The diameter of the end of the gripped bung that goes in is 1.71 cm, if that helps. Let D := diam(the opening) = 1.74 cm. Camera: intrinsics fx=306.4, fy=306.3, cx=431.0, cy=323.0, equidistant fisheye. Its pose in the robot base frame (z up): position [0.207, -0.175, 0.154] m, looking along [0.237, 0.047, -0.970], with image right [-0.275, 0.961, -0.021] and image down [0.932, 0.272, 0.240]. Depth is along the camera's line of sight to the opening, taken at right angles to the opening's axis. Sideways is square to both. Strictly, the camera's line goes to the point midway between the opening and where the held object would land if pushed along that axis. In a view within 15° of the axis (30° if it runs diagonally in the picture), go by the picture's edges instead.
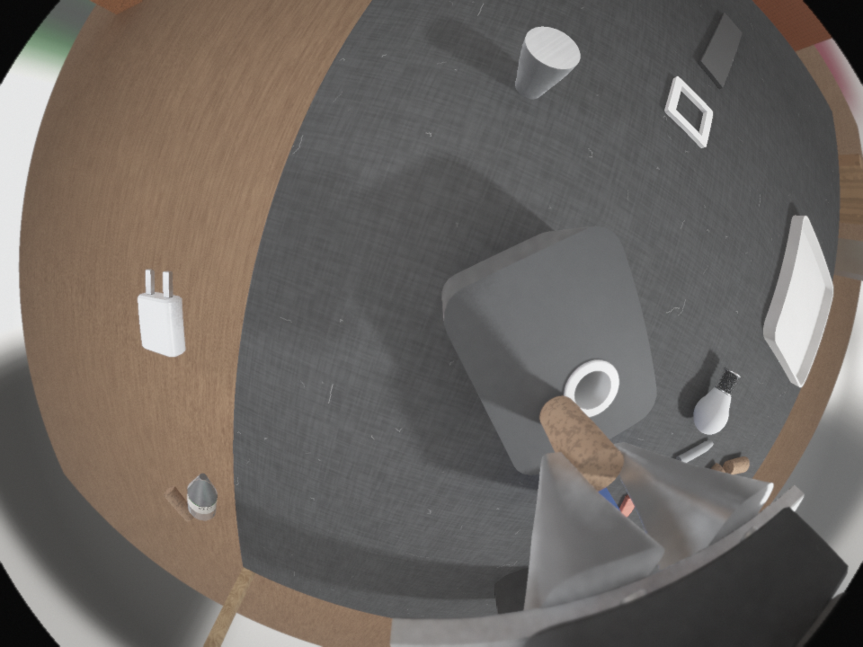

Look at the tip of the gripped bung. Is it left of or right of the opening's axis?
left
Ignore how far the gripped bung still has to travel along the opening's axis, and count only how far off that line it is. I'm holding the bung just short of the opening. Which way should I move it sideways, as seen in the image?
Right.
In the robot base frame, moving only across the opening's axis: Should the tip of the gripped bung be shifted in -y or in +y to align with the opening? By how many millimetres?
11 mm +y
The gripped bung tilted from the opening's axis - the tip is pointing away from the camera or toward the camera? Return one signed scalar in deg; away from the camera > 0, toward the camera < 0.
0
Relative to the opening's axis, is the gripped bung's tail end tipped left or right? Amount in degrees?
0 deg
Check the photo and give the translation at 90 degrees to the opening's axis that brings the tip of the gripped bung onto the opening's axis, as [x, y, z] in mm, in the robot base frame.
[-12.7, 11.2, 0.0]
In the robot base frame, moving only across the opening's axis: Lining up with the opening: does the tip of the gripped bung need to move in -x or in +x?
-x
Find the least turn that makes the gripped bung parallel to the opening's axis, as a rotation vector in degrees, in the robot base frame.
[1, 0, 0]
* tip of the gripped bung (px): (558, 413)
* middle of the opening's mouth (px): (593, 390)
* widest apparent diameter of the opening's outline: 43 px
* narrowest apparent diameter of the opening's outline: 32 px
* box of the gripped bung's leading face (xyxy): [539, 396, 575, 429]
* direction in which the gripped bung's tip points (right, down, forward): [0.01, -0.24, 0.97]
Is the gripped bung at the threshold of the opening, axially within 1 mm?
yes
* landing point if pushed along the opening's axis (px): (557, 413)
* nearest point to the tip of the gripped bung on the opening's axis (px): (593, 390)
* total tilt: 1 deg
